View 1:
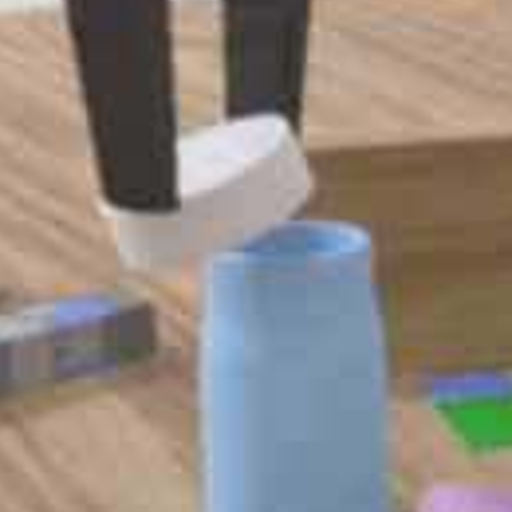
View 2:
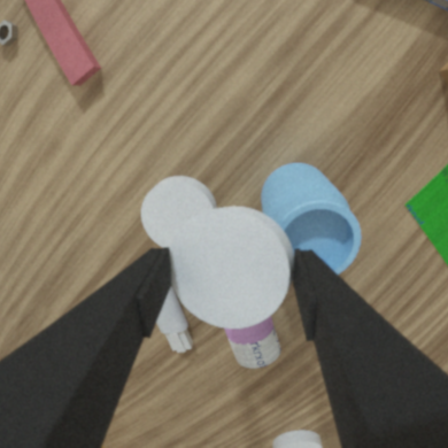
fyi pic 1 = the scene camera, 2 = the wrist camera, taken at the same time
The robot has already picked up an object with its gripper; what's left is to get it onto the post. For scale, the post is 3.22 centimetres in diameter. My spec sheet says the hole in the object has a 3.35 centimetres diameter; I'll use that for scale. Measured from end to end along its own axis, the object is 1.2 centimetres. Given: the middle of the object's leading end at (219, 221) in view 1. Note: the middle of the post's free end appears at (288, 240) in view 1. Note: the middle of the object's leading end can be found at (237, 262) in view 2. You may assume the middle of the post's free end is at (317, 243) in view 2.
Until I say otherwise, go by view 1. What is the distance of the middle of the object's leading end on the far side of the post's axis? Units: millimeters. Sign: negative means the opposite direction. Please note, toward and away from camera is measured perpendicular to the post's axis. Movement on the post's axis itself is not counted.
-25

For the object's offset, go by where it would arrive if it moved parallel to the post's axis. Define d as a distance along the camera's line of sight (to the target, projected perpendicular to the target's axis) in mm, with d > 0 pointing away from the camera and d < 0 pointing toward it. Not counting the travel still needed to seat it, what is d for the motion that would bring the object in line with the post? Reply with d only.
25

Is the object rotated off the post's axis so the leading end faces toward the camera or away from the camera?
away
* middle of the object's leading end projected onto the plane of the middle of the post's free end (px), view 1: (221, 275)
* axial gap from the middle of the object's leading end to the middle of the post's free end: 10 mm
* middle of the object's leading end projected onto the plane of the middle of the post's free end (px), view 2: (238, 249)
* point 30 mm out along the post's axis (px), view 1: (282, 87)
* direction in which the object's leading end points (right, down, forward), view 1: [0.37, 0.90, 0.24]

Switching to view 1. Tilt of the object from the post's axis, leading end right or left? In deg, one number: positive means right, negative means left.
20

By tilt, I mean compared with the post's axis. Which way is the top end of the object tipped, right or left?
It's tipped left.

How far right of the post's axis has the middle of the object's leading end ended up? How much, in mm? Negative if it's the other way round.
-13

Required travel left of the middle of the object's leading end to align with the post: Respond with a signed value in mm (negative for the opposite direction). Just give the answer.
-13
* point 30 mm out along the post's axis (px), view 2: (337, 285)
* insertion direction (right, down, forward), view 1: [0.03, 0.99, 0.13]
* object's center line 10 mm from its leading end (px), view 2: (227, 269)
